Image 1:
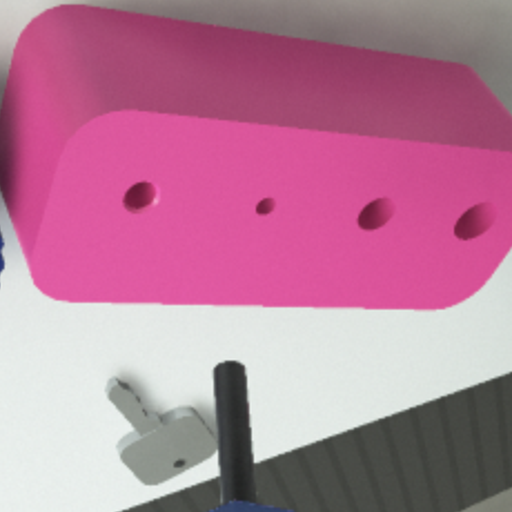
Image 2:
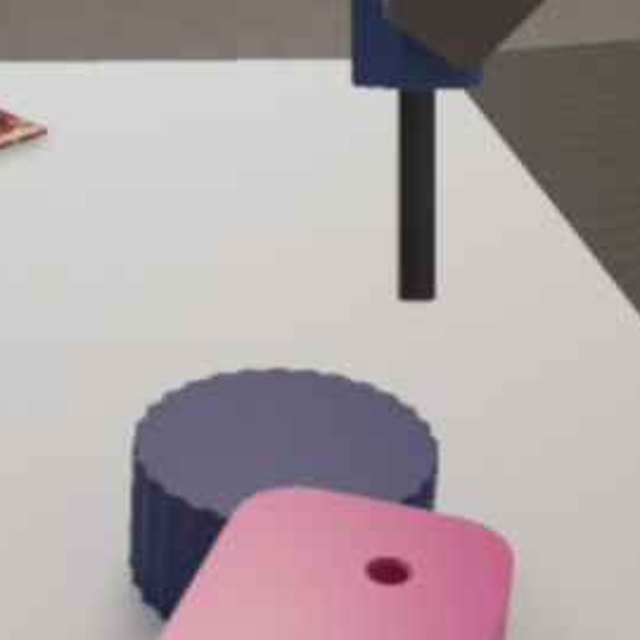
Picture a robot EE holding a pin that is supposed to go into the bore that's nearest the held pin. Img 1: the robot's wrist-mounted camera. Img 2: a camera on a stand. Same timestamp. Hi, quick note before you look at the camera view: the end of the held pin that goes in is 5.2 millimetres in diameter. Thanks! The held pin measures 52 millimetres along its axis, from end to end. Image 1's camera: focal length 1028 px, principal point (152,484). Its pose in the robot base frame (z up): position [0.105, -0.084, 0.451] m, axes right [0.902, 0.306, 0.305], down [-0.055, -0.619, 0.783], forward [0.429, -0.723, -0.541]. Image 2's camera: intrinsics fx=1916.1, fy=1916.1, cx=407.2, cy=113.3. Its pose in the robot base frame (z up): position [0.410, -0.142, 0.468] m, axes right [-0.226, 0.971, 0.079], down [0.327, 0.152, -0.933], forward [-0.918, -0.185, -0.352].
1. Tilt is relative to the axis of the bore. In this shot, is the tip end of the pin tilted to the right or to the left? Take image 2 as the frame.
It's tilted to the right.
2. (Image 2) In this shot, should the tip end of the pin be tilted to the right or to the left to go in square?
It should be tilted to the left.
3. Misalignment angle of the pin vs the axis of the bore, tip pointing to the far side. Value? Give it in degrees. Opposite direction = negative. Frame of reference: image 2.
-16
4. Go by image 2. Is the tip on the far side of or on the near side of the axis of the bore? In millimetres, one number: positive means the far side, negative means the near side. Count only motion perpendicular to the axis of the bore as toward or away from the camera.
-1
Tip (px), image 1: (229,370)
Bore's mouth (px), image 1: (141,197)
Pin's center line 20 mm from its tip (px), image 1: (237,480)
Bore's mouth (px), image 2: (388,571)
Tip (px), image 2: (416,299)
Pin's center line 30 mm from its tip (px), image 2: (416,73)
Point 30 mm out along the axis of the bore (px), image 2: (405,382)
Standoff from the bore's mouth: 43 mm
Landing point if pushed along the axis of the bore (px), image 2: (391,573)
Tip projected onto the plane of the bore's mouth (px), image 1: (145,195)
